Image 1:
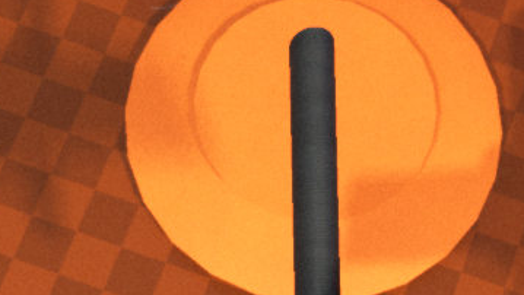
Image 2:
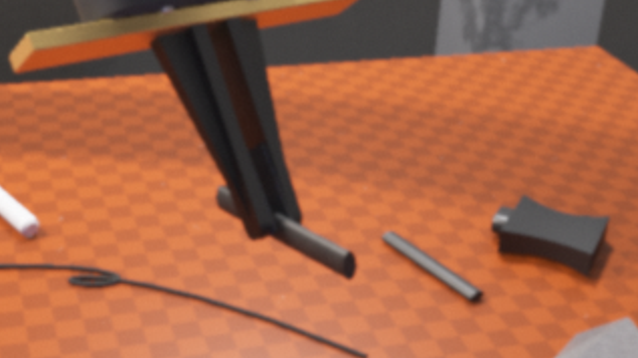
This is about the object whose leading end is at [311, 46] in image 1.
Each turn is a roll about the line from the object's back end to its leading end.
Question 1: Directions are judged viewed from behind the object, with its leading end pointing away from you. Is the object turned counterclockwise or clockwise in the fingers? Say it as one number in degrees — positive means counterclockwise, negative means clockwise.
-8
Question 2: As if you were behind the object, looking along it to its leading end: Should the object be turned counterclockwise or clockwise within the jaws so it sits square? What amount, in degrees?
8° counterclockwise
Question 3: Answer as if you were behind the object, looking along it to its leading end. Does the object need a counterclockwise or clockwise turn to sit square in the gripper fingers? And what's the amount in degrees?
8° counterclockwise
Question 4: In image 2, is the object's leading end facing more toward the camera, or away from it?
toward
